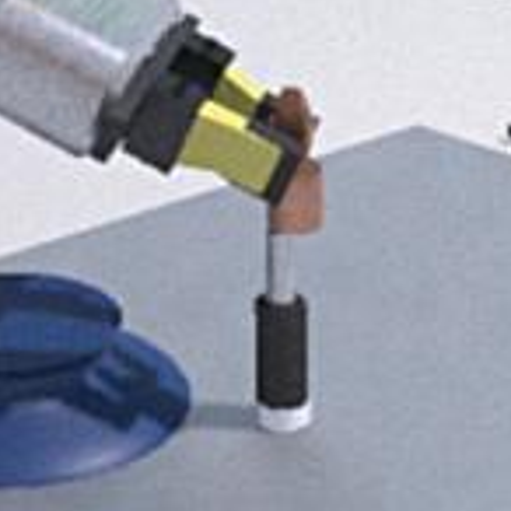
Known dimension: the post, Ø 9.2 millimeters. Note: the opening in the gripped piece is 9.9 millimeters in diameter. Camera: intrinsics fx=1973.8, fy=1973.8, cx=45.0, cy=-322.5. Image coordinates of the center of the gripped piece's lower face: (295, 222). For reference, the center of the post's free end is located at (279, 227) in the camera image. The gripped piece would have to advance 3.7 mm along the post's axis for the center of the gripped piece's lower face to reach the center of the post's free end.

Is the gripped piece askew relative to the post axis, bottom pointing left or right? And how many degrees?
1° right

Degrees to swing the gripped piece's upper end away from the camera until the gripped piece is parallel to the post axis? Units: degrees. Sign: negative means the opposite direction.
+4

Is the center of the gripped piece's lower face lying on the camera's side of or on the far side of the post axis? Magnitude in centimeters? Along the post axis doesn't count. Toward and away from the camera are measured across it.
Can't tell exactly from this view: somewhere between 1.30 cm to the camera's side and 0.00 cm. A closer look or another angle would help.
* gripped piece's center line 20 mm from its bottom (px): (293, 163)
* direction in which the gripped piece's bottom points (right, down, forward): [0.05, 0.98, 0.17]
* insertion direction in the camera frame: [0.03, 0.99, 0.10]
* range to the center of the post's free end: 66.3 cm
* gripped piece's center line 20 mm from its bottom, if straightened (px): (294, 161)
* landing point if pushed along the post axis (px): (295, 233)
